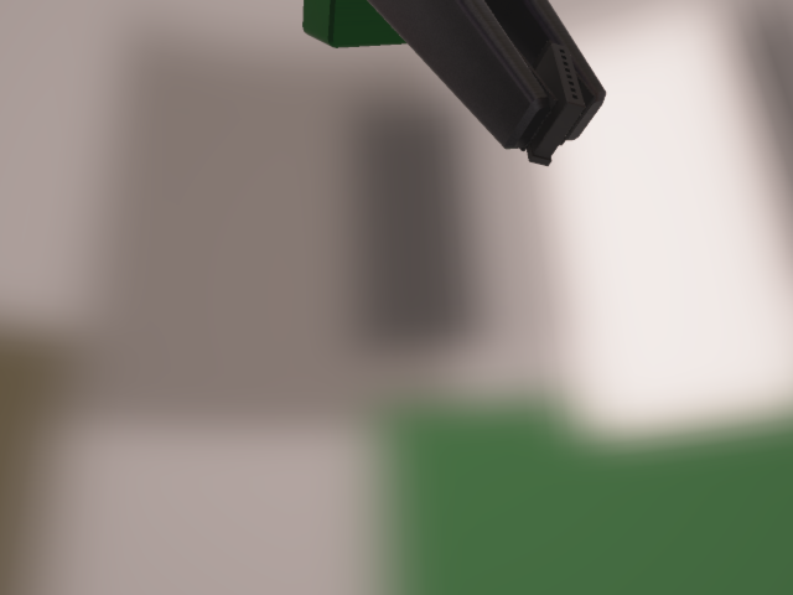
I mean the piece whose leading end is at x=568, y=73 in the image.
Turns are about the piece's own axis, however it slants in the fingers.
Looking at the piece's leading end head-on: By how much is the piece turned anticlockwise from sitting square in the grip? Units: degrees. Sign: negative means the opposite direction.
-27.1
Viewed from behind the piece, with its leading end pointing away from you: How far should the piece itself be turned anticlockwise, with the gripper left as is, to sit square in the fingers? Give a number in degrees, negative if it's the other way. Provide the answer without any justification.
-27.1
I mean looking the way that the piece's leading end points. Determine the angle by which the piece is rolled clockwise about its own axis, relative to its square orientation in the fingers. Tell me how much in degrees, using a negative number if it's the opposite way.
-27.1
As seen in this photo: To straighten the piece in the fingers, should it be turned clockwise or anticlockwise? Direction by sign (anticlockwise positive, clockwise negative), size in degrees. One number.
27.1
